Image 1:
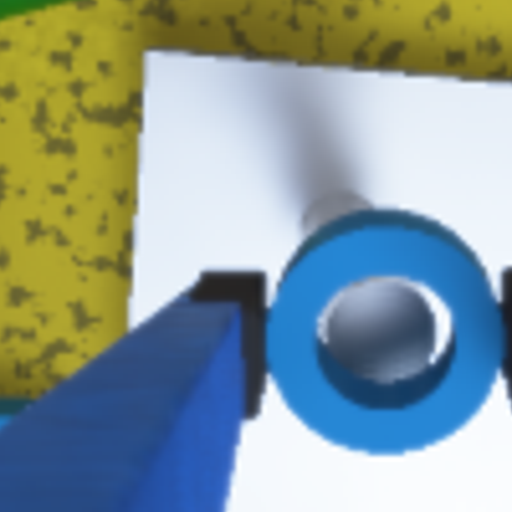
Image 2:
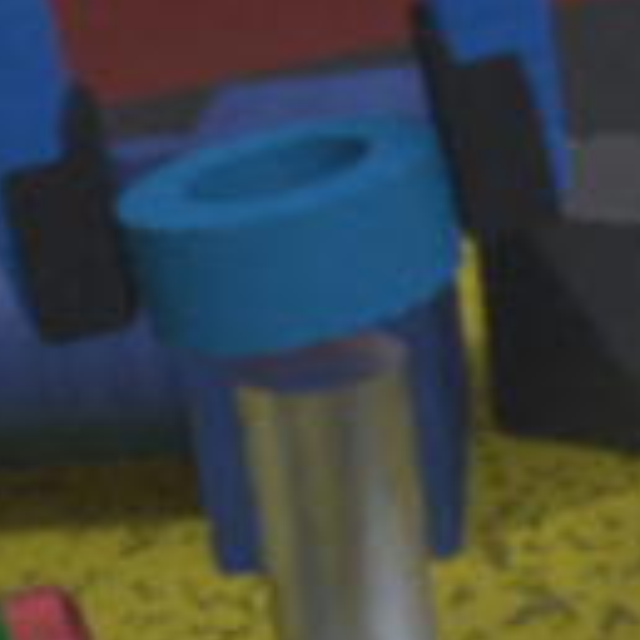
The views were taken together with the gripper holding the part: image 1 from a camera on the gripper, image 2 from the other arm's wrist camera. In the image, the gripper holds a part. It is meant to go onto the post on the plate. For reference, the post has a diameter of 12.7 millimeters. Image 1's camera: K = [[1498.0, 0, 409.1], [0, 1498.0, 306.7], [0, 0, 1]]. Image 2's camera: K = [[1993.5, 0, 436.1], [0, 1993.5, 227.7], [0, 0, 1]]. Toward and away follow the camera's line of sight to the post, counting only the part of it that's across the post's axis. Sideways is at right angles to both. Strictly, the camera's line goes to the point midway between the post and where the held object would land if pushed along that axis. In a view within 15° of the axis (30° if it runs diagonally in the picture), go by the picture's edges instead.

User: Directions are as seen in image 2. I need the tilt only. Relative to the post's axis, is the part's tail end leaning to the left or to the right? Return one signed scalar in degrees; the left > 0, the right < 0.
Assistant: 6
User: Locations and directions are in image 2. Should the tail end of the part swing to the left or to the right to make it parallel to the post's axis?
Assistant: Right
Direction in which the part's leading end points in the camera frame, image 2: [0.22, 0.93, 0.30]
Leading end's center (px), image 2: [307, 289]
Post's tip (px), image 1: [381, 335]
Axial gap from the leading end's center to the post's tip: 4.6 mm
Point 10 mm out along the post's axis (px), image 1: [392, 362]
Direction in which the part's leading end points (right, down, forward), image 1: [-0.02, -0.27, 0.96]
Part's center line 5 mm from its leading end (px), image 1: [384, 330]
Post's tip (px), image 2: [319, 361]
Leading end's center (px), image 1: [384, 317]
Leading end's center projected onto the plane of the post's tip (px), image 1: [380, 306]
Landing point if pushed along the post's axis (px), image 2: [315, 346]
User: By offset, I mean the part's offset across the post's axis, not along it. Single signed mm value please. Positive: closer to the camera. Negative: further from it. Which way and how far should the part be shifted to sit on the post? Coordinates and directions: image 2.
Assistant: 3.3
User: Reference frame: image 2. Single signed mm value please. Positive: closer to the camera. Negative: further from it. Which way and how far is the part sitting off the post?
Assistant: -3.3
